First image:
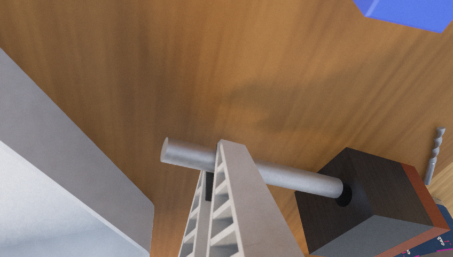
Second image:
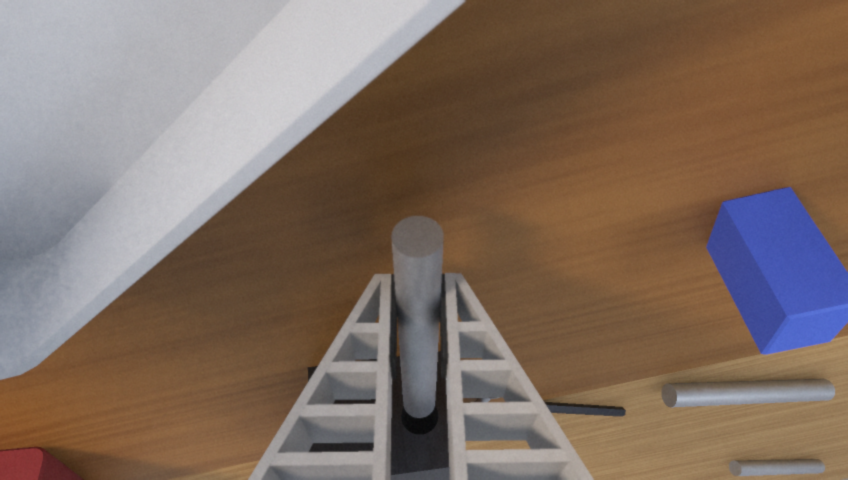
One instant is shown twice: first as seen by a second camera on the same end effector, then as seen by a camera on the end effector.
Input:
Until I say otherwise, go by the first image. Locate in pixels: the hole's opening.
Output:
(343, 194)
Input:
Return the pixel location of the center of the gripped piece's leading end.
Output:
(335, 188)
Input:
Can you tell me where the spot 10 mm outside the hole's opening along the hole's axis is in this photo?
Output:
(326, 191)
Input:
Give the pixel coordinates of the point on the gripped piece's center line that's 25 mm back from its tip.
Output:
(291, 178)
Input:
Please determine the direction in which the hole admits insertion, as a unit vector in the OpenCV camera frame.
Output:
[0.90, 0.24, 0.35]
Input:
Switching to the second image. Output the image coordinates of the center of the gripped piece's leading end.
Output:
(419, 402)
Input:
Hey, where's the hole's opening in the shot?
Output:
(419, 415)
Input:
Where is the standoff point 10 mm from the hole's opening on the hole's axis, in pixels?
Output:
(419, 403)
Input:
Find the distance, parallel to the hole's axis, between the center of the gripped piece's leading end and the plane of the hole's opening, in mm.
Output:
3.7 mm
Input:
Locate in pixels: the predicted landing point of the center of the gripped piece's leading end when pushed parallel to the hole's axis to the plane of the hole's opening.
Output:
(419, 406)
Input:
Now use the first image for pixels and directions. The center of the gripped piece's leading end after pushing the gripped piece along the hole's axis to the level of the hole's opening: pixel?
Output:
(341, 189)
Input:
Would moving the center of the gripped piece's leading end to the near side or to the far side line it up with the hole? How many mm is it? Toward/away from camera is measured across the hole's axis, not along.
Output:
1.6 mm to the near side
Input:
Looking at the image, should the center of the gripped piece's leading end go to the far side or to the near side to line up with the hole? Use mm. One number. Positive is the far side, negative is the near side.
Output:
-1.6
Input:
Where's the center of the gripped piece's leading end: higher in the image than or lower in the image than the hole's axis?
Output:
higher
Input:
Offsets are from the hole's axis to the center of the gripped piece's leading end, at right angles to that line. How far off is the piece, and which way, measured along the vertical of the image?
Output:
2.4 mm toward the top
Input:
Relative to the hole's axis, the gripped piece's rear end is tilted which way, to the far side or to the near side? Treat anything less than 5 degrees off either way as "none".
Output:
none
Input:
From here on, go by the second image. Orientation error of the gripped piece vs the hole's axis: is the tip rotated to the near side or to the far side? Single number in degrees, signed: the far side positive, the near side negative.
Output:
0
